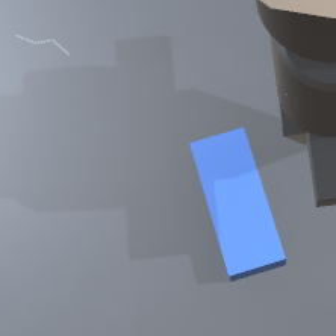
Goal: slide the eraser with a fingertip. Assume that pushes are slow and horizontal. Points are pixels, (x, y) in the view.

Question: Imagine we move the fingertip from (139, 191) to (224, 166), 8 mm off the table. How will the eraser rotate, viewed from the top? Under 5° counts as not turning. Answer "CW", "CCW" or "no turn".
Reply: CW
